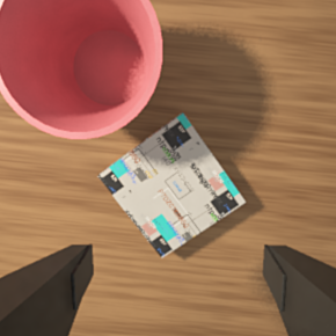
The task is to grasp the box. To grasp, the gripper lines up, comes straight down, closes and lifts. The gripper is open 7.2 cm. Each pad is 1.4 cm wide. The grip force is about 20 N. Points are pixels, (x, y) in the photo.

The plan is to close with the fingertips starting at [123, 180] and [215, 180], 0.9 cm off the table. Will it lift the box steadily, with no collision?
No
